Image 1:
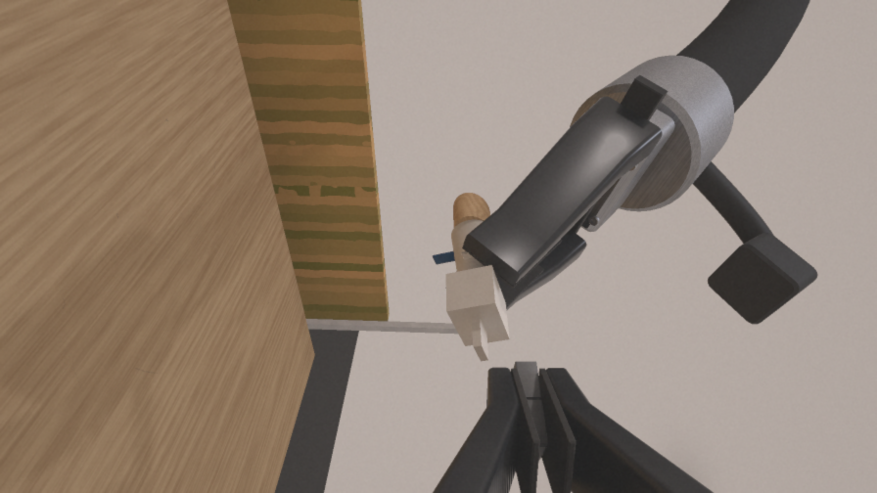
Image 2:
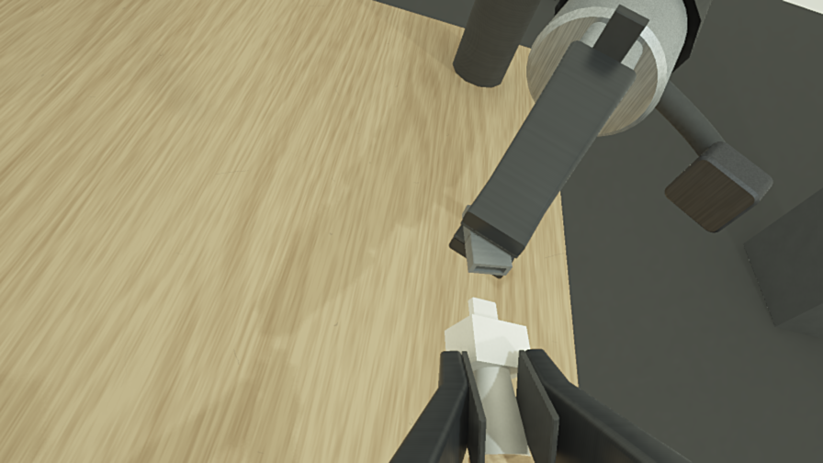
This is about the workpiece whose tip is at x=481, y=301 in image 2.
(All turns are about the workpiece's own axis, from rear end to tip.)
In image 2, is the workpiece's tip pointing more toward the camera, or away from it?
away

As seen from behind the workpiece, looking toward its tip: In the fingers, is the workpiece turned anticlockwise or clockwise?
clockwise

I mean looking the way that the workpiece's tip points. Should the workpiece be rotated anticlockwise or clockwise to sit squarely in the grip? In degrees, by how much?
30° anticlockwise

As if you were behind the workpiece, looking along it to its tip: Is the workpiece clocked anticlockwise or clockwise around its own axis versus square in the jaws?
clockwise
